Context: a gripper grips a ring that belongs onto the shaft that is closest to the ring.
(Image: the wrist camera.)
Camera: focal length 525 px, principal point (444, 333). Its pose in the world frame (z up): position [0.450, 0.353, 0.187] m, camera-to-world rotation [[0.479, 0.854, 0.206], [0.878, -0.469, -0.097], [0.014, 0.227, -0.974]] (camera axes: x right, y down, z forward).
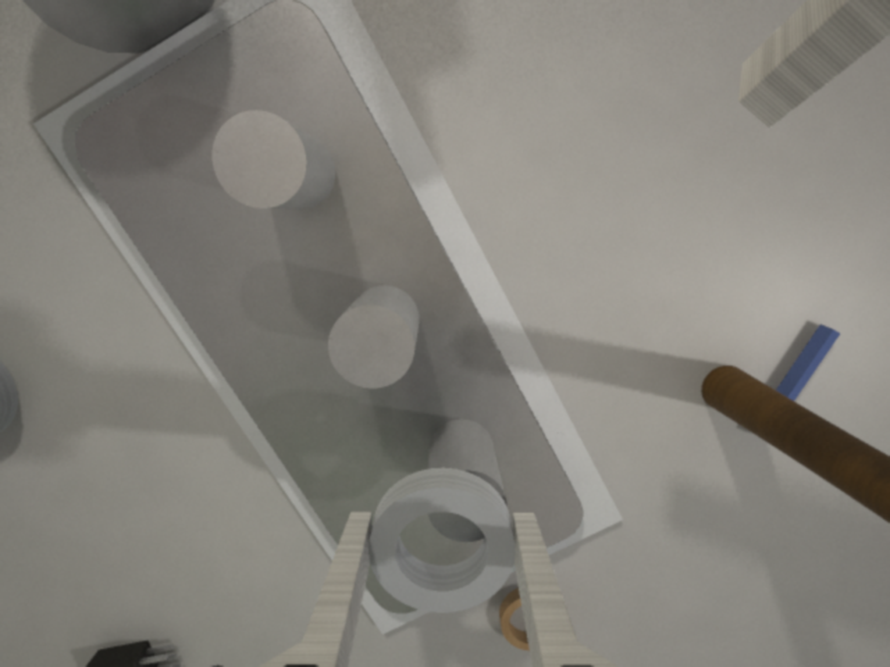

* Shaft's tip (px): (466, 507)
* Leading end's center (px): (442, 528)
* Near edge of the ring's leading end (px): (438, 467)
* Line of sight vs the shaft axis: 32°
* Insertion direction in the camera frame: [-0.01, -0.23, 0.97]
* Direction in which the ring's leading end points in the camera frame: [0.01, -0.27, 0.96]
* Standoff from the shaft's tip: 3 mm
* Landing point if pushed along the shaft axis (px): (442, 521)
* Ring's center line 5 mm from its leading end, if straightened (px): (442, 539)
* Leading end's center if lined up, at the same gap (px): (467, 513)

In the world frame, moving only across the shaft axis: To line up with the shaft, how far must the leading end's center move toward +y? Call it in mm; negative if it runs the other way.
8

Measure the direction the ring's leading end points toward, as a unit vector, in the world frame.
[-0.03, 0.04, -1.00]

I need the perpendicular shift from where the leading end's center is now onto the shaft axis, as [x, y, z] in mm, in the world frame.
[-0.7, 8.4, 0.0]

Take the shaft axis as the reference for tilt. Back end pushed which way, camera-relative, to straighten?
Toward the camera.

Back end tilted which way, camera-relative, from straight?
Away from the camera.

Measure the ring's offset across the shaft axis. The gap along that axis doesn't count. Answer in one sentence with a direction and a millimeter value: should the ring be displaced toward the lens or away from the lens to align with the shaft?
It should be displaced 4 mm toward the lens.

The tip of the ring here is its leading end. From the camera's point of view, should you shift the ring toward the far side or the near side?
The near side
